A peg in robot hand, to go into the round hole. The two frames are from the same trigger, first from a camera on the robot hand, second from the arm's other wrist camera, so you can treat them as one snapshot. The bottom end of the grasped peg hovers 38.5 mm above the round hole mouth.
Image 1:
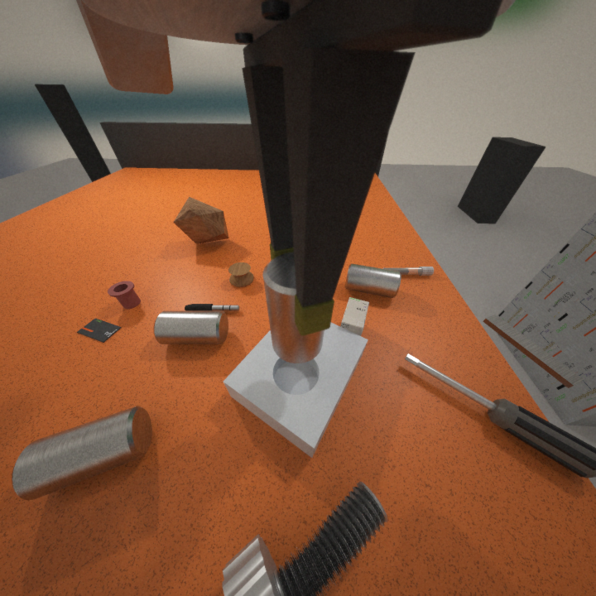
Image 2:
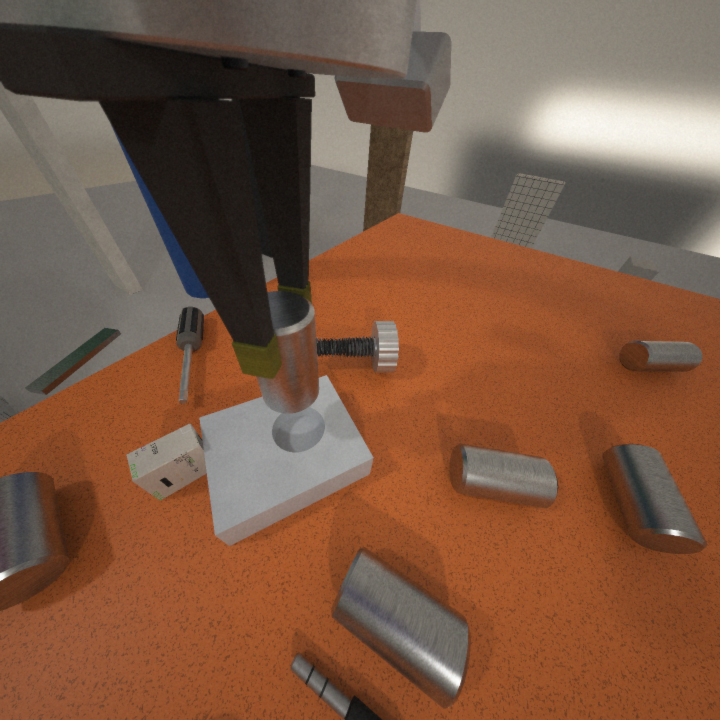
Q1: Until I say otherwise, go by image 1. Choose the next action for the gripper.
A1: It's lined up and straight, so slide it straight in.
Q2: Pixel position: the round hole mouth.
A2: (296, 371)
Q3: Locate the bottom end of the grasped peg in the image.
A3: (297, 342)
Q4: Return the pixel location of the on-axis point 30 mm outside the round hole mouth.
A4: (296, 349)
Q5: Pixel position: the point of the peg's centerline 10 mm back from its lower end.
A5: (297, 333)
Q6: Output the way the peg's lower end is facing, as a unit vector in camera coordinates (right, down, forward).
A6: [0.00, 0.72, 0.69]
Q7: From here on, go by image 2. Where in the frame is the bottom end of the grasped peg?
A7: (291, 392)
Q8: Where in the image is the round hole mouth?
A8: (298, 427)
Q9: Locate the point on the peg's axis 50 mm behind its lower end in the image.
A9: (279, 323)
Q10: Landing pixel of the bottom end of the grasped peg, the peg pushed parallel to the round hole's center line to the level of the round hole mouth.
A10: (298, 426)
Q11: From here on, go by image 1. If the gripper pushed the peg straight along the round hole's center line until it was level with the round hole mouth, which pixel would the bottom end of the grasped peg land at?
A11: (297, 371)
